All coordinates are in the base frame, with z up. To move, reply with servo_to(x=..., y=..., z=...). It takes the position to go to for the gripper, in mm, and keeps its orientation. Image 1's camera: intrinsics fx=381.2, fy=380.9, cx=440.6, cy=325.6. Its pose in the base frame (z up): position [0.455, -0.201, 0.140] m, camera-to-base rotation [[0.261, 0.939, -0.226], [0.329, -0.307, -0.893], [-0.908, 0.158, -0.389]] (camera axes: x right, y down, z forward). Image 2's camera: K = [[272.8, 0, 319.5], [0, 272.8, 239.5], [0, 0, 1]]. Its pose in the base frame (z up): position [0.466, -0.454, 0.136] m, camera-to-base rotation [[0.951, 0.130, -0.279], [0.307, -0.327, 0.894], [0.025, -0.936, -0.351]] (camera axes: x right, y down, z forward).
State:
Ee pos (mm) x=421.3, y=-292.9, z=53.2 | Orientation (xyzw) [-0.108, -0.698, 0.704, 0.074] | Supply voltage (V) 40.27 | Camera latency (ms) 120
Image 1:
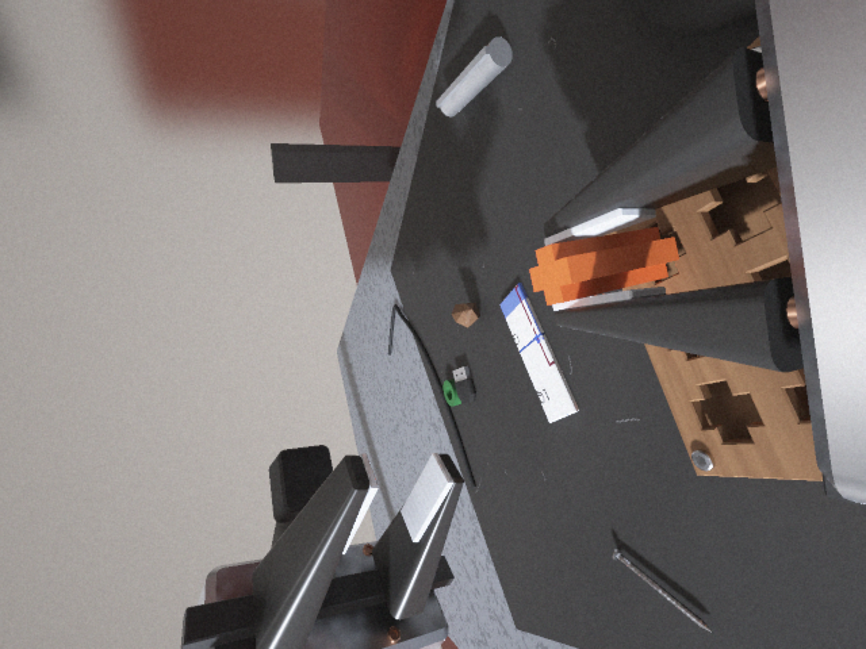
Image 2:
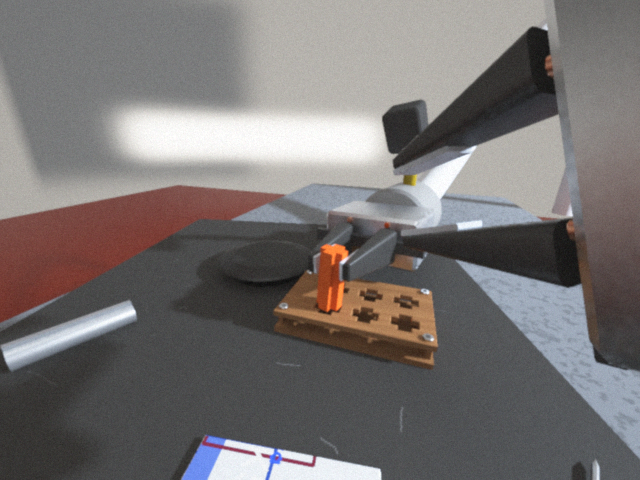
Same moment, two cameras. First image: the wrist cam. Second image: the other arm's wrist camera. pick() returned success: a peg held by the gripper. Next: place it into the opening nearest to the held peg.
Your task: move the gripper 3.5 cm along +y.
servo_to(x=421.3, y=-257.9, z=53.2)
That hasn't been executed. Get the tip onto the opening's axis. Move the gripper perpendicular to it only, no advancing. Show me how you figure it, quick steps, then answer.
Now at x=421.3, y=-292.9, z=53.2
Move by x=-0.4, y=-0.6, z=0.0
x: 421.3 - 0.4 = 420.9
y: -292.9 - 0.6 = -293.5
z: 53.2 + 0.0 = 53.2
Answer: servo_to(x=420.9, y=-293.5, z=53.2)
